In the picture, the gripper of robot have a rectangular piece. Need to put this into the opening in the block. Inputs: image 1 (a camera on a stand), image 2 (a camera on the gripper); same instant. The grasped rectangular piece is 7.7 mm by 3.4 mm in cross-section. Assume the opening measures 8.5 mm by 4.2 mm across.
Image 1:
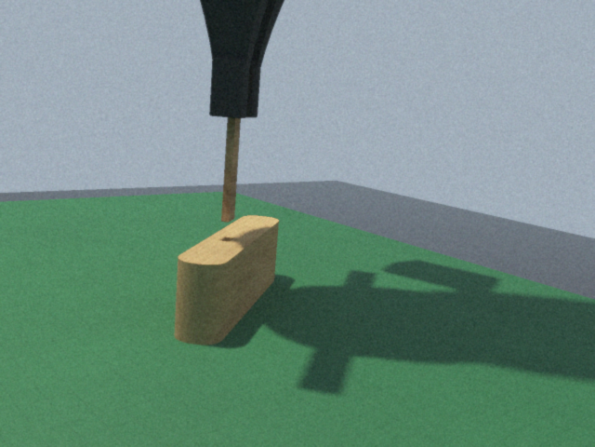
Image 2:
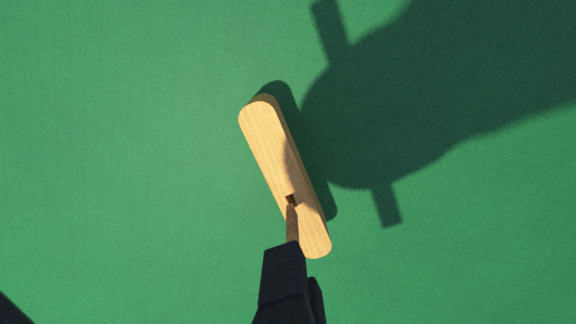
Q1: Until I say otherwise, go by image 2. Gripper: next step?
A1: It's lined up and straight, so slide it straight in.
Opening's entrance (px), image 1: (227, 238)
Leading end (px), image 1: (227, 220)
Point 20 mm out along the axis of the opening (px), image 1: (229, 192)
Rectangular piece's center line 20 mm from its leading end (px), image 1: (230, 173)
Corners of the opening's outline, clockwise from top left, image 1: (219, 240), (225, 236), (234, 237), (228, 241)
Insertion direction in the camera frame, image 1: [-0.08, 0.98, 0.19]
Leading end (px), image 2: (291, 209)
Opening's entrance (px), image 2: (291, 201)
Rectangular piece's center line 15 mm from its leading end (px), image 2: (292, 226)
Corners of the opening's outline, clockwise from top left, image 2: (285, 196), (292, 193), (297, 206), (290, 208)
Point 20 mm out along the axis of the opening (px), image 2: (292, 222)
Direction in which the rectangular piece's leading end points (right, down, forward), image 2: [0.00, -0.36, 0.93]
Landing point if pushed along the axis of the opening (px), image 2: (291, 201)
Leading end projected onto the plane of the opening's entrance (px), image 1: (226, 238)
